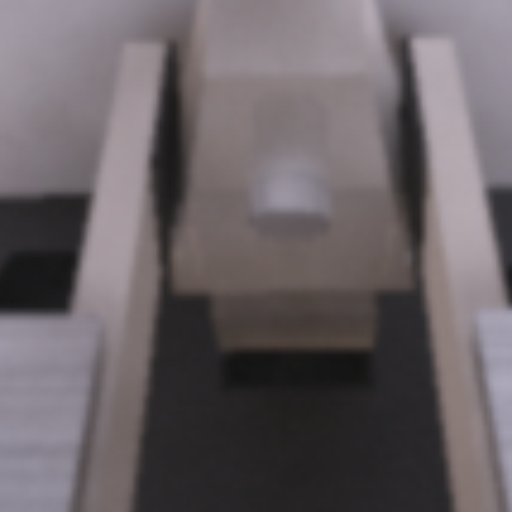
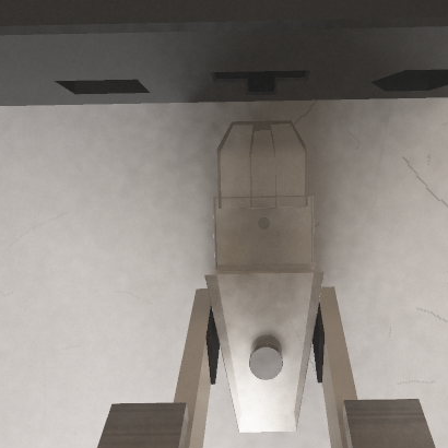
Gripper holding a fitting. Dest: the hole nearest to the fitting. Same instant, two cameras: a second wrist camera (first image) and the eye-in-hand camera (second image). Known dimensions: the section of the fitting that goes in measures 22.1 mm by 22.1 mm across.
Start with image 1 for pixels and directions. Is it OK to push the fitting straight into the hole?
Yes. It's lined up and straight, so slide it straight in.
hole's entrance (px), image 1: (296, 311)
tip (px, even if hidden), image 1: (295, 289)
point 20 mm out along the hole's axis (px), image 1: (295, 269)
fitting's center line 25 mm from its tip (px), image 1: (293, 228)
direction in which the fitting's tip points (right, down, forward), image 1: [0.02, 0.54, 0.84]
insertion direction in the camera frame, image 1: [0.01, 0.54, 0.84]
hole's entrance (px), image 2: (260, 84)
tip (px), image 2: (261, 126)
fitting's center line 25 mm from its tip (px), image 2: (263, 220)
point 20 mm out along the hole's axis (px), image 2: (262, 160)
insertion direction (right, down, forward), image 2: [-0.02, -1.00, -0.09]
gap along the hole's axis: 10.9 mm
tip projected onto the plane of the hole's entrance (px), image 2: (261, 84)
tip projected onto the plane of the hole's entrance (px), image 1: (296, 311)
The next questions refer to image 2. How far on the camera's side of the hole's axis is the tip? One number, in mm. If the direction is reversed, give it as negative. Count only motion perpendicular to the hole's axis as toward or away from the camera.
-0.1
